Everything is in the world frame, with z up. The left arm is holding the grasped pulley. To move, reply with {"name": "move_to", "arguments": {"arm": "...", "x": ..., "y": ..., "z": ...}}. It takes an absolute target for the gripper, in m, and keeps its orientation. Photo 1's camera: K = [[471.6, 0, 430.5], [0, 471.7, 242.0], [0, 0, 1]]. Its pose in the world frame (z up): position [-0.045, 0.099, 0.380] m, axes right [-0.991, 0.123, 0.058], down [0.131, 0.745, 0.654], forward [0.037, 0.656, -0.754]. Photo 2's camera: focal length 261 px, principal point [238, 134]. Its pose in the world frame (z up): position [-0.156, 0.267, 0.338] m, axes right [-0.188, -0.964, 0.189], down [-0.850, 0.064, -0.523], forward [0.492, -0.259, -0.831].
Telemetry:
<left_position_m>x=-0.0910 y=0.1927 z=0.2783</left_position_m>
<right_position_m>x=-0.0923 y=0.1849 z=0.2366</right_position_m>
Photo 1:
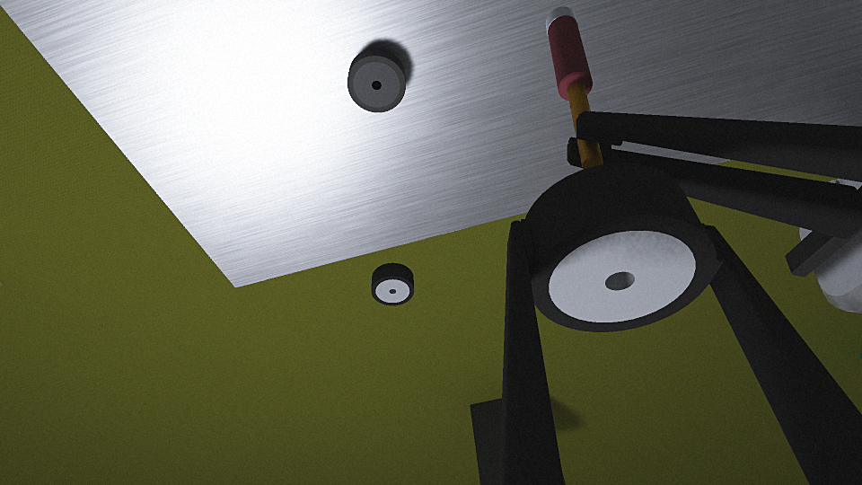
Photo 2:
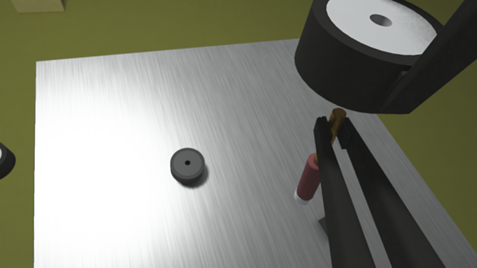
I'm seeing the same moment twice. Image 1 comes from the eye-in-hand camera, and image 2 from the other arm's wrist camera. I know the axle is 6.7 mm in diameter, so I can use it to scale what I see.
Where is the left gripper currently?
x=-0.0910 y=0.1927 z=0.2783

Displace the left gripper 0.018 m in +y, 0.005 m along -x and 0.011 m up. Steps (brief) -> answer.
Now at x=-0.0910 y=0.1927 z=0.2783
Move by x=-0.0050 y=0.0180 z=0.0110
x: -0.0910 - 0.0050 = -0.0960
y: 0.1927 + 0.0180 = 0.2107
z: 0.2783 + 0.0110 = 0.2893
So: {"name": "move_to", "arguments": {"arm": "left", "x": -0.0960, "y": 0.2107, "z": 0.2893}}
